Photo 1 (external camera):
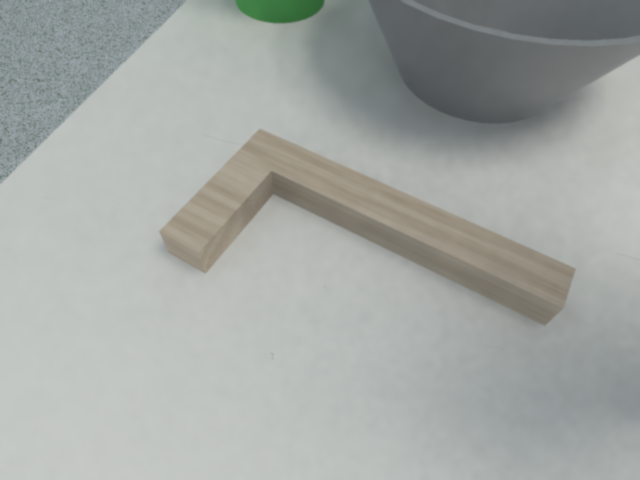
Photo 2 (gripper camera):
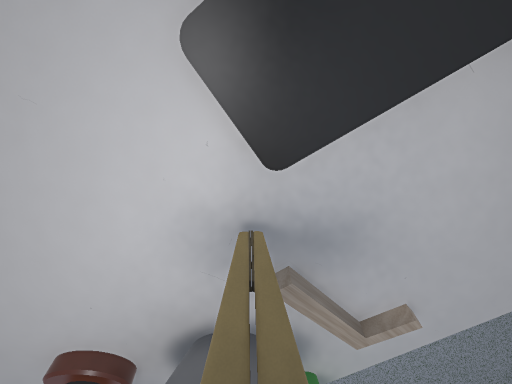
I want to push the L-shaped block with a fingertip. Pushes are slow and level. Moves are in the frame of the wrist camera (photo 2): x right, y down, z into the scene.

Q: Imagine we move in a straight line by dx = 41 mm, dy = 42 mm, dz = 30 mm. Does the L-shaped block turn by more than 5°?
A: No

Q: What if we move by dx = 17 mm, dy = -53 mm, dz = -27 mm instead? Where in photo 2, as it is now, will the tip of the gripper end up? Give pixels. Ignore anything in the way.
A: (282, 141)

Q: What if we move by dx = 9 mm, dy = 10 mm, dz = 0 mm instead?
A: (265, 251)
